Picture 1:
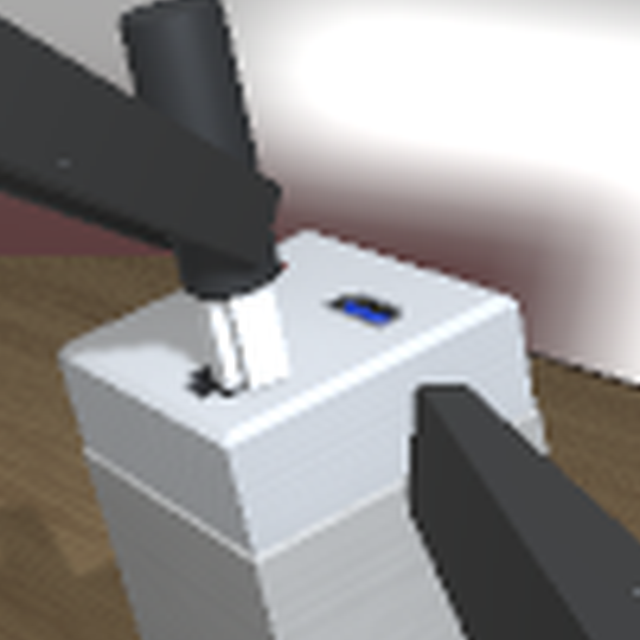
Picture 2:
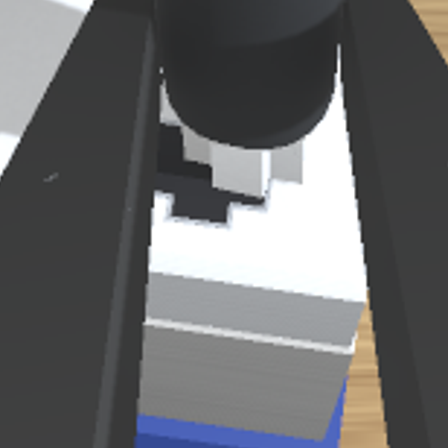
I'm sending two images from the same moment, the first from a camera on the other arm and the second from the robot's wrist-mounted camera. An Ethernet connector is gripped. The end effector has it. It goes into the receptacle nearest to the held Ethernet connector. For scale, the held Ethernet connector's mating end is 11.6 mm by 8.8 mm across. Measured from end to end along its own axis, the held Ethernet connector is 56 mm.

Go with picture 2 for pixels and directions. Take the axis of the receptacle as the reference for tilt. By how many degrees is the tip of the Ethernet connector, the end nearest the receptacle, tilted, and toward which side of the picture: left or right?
2° to the right
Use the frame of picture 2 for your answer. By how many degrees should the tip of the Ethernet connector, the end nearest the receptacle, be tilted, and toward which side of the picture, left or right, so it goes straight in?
2° to the left
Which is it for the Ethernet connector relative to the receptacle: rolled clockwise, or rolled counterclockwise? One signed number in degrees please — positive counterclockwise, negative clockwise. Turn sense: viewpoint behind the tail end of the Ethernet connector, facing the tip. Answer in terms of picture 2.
-5
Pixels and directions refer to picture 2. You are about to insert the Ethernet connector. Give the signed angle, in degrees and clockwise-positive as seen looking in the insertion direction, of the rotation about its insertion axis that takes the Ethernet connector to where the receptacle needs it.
-5°
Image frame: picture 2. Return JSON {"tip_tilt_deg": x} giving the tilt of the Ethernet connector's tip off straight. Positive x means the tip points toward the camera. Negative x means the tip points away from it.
{"tip_tilt_deg": 2}
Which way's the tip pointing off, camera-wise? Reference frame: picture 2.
Toward the camera.
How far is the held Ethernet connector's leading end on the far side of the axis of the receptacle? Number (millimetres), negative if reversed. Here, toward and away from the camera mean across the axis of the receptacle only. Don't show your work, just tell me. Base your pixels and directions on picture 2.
2
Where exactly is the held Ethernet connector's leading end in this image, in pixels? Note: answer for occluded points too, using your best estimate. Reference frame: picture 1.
[254, 373]
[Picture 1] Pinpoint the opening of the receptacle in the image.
[226, 377]
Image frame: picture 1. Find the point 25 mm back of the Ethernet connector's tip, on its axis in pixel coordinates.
[217, 217]
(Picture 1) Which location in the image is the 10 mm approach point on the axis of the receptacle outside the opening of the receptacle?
[210, 318]
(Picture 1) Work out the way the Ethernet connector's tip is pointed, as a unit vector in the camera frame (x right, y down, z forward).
[0.26, 0.87, 0.42]
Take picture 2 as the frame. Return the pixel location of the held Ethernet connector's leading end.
[251, 141]
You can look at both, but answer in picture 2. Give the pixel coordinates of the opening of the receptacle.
[207, 164]
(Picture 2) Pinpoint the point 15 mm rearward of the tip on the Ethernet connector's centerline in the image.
[250, 77]
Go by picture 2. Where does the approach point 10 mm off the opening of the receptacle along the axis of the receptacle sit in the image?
[207, 127]
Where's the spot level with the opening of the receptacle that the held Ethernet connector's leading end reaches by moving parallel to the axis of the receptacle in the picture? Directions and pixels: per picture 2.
[251, 143]
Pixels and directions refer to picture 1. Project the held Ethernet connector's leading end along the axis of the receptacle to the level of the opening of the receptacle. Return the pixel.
[254, 376]
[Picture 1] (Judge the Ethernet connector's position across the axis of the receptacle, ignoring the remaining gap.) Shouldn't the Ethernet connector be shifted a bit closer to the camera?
No
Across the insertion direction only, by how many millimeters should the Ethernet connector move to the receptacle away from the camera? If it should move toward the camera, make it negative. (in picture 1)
+2 mm
